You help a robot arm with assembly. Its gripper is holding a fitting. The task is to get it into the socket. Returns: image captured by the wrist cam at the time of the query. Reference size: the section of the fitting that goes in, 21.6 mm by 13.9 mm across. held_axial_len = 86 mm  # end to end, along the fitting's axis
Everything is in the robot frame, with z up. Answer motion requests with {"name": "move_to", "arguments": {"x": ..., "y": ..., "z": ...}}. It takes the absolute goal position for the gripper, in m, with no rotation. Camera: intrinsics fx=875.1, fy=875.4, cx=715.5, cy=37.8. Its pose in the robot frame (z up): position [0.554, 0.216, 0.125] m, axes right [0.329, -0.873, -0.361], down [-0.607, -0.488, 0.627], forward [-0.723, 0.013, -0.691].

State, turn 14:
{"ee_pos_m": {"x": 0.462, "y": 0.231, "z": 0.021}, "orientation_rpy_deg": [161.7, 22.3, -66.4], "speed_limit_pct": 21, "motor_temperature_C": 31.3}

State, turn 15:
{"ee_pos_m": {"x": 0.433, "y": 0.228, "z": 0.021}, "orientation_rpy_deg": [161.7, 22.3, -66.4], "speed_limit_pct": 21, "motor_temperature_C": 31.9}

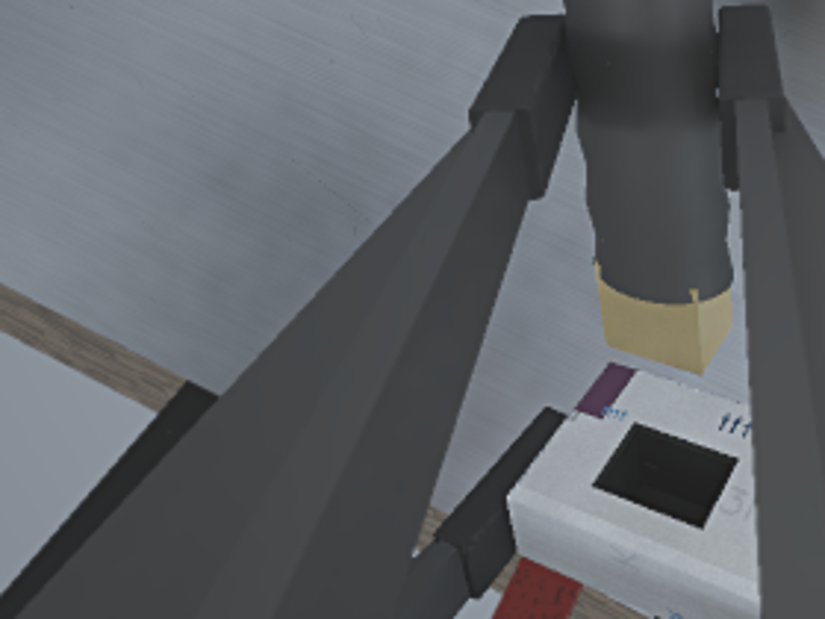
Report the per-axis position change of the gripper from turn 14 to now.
{"x": -0.029, "y": -0.003, "z": 0.000}

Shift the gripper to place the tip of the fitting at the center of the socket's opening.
{"name": "move_to", "arguments": {"x": 0.413, "y": 0.215, "z": 0.037}}
